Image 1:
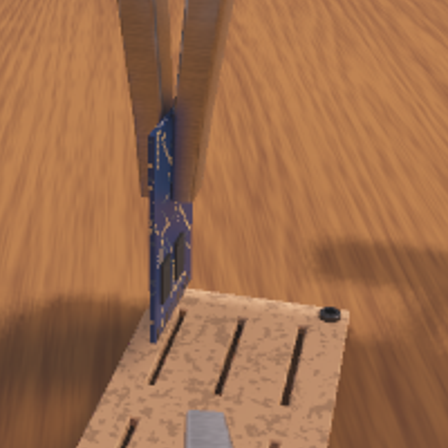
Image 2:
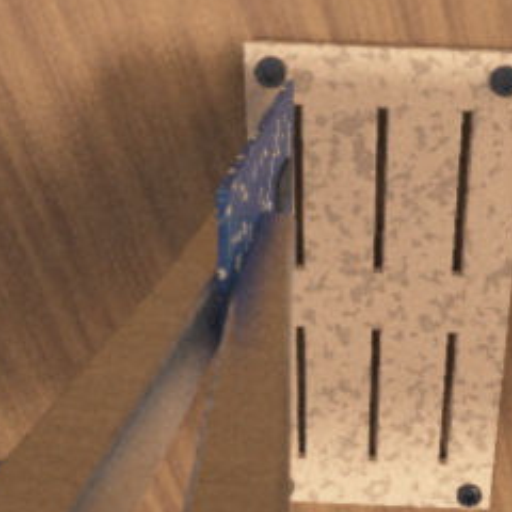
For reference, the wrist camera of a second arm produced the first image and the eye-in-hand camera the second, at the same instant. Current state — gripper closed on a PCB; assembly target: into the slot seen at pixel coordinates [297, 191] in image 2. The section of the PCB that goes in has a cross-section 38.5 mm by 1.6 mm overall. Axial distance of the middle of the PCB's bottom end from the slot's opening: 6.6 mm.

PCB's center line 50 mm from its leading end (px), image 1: [172, 137]
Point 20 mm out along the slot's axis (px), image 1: [168, 281]
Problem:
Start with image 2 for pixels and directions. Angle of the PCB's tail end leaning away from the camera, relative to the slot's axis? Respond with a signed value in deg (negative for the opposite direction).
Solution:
-1
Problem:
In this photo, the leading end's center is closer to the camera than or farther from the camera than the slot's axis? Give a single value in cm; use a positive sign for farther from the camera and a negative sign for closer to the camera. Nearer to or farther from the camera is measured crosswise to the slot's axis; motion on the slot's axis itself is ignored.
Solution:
-0.70
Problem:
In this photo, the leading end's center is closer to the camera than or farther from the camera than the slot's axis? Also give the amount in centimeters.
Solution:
Closer, 0.70 cm
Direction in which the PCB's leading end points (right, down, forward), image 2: [0.05, -0.37, 0.93]
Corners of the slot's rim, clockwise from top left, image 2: [291, 104], [301, 105], [303, 270], [294, 270]
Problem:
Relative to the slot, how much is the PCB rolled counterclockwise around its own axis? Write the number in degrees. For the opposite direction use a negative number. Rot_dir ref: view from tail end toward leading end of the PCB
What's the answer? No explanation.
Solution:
-1
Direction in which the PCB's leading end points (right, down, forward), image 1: [-0.01, 0.85, 0.53]
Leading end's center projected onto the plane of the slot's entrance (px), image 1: [171, 329]
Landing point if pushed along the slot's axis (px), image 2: [293, 158]
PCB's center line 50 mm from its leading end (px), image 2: [235, 291]
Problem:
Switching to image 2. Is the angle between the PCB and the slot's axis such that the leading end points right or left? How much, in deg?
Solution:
Right, 2°
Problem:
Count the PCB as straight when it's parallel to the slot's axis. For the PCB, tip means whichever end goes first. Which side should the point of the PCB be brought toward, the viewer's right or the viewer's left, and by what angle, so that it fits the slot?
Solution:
The viewer's left, 2°
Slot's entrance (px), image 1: [167, 344]
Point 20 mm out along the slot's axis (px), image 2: [284, 233]
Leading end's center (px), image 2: [289, 170]
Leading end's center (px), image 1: [171, 310]
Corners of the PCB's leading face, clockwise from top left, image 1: [185, 279], [191, 279], [155, 344], [150, 343]
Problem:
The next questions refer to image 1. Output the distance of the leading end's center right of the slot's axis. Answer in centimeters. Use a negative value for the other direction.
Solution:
0.10
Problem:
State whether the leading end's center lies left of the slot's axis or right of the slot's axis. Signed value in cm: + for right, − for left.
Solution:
0.10
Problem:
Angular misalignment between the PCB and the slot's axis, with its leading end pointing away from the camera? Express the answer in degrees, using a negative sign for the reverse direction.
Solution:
-2
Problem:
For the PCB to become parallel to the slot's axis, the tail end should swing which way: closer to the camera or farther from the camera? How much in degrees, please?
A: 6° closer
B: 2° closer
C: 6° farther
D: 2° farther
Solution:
B
